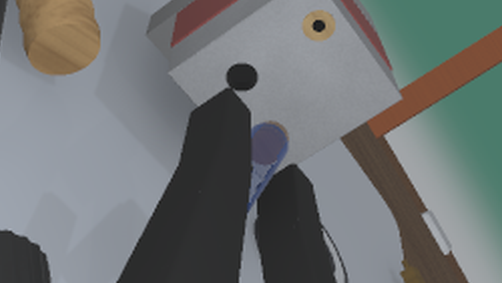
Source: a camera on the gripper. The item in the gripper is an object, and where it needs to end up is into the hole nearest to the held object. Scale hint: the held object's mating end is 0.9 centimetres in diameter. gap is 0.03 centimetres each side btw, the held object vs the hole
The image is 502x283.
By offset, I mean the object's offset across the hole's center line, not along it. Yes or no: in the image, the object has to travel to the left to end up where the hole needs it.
Yes

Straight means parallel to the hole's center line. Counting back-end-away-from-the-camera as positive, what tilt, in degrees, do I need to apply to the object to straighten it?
14 degrees

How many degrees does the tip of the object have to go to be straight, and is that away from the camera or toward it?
14°, toward the camera

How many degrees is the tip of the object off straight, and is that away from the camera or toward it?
14°, away from the camera

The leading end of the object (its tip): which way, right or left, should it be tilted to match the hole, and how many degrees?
Left, 14°

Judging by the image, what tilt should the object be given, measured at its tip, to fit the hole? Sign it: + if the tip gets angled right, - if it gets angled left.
-14°

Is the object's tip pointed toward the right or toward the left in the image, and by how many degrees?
Toward the right, 14°
